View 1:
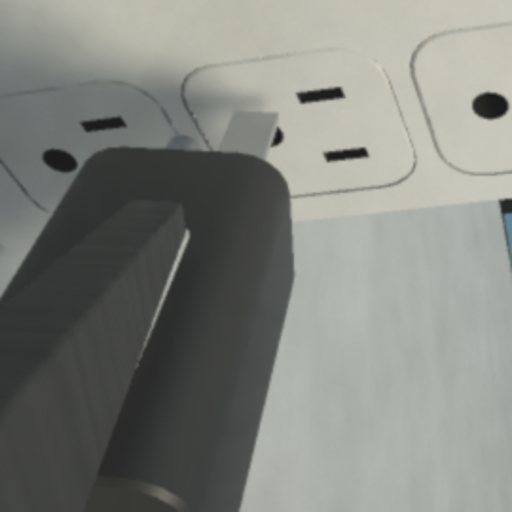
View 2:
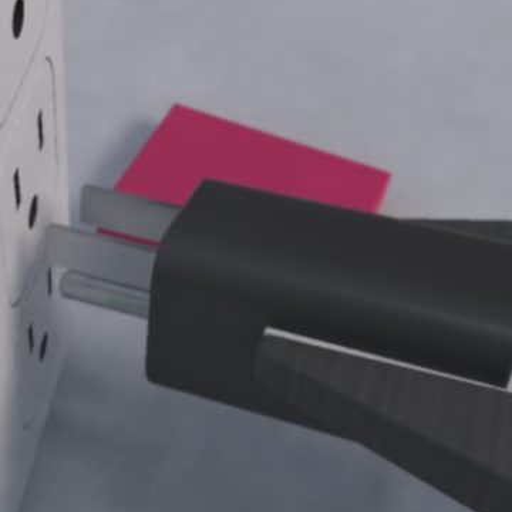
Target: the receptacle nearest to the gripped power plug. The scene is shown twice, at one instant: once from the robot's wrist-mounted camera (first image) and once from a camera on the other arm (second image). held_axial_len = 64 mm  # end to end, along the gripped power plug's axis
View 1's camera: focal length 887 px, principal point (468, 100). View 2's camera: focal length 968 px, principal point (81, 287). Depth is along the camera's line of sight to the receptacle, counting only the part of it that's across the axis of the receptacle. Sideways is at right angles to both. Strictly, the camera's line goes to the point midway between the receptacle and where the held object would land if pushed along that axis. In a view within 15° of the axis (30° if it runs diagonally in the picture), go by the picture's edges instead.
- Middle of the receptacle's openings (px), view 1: (301, 130)
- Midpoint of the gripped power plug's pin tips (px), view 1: (225, 148)
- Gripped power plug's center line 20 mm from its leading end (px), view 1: (189, 237)
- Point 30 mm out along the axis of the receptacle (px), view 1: (259, 292)
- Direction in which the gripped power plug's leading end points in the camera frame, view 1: [0.00, -0.53, 0.85]
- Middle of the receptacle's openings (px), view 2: (31, 184)
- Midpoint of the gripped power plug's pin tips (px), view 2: (64, 250)
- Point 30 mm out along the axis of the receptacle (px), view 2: (231, 216)
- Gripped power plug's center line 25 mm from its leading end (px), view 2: (220, 289)
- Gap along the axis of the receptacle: 6 mm
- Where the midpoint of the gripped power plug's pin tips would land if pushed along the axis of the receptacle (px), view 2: (29, 244)
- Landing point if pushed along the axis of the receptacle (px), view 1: (234, 122)
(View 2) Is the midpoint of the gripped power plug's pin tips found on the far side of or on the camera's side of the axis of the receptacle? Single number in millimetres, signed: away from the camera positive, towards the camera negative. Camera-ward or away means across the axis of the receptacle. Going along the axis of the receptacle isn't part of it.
+5
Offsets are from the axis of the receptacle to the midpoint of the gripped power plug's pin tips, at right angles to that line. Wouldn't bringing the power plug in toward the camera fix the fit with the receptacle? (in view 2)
Yes
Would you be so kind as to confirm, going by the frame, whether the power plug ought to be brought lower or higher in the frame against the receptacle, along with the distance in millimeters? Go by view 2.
Higher, 9 mm
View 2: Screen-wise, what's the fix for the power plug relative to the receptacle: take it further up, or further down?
Take it further up on the screen.
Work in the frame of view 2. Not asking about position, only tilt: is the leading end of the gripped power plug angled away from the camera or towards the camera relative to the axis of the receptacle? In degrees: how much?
9.7° away
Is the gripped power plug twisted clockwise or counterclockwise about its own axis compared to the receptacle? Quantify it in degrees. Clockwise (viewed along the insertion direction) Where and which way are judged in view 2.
15.4° clockwise
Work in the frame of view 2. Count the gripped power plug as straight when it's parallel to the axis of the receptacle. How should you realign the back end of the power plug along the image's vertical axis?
Tilt it up
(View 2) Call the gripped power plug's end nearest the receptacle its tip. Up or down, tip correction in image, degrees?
Down 3.9°
